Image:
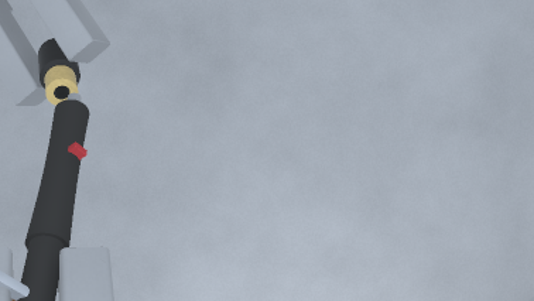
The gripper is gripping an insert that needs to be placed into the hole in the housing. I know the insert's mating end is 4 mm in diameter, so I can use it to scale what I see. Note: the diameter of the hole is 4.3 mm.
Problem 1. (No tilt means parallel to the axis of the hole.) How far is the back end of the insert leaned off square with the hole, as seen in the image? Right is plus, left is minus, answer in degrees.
-12°
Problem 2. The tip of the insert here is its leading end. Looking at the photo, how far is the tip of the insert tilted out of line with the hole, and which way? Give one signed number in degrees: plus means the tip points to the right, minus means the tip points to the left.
12°
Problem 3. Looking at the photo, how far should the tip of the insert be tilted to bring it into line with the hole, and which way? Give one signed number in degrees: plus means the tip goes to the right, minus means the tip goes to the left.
-12°
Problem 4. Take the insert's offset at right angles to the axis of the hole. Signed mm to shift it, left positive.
3.4 mm
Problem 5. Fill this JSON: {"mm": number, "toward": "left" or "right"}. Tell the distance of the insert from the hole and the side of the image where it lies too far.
{"mm": 3.4, "toward": "right"}
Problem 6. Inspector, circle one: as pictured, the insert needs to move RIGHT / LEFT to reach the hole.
Left
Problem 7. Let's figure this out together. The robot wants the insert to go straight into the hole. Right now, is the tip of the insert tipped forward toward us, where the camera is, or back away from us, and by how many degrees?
Forward toward us, 5 degrees.
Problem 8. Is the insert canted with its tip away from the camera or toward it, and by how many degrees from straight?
Tip toward the camera, 5°
